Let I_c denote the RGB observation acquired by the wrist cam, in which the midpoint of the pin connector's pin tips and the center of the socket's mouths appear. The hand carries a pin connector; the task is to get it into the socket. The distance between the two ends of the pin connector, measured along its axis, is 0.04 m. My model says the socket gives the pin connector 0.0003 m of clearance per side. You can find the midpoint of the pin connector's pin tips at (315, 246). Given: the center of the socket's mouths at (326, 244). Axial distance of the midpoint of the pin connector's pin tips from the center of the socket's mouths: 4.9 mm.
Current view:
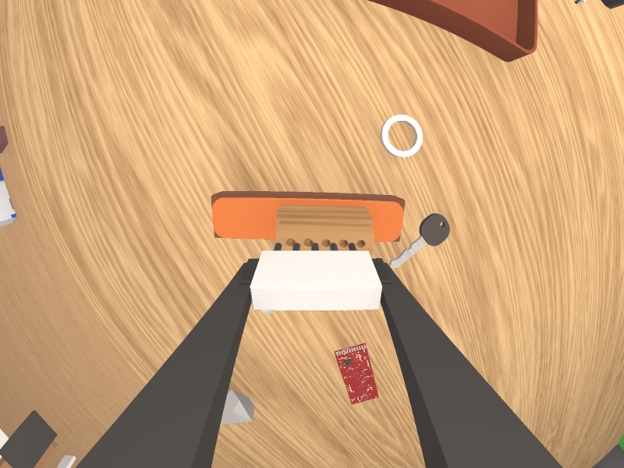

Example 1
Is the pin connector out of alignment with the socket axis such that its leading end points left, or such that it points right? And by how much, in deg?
1° right
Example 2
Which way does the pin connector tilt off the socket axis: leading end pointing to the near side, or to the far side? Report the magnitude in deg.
0°
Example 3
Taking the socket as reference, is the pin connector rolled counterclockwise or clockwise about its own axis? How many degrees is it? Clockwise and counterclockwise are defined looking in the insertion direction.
2° counterclockwise
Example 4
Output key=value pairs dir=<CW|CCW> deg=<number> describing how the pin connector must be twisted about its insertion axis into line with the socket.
dir=CW deg=2
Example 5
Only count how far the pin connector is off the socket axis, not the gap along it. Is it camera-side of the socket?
Yes.
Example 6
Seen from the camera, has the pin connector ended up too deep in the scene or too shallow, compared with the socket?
Too shallow
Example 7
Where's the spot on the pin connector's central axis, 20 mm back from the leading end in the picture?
(315, 268)
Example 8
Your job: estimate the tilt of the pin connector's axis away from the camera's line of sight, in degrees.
25
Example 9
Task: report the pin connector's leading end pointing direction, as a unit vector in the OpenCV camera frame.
[0.00, -0.38, 0.92]
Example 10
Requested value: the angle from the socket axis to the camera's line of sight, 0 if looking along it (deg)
24
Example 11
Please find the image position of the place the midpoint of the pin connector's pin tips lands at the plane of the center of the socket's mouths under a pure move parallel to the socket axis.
(314, 241)
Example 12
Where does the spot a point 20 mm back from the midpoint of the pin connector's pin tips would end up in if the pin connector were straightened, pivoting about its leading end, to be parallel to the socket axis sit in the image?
(316, 268)
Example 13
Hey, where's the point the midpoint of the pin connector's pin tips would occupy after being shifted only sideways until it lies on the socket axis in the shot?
(326, 248)
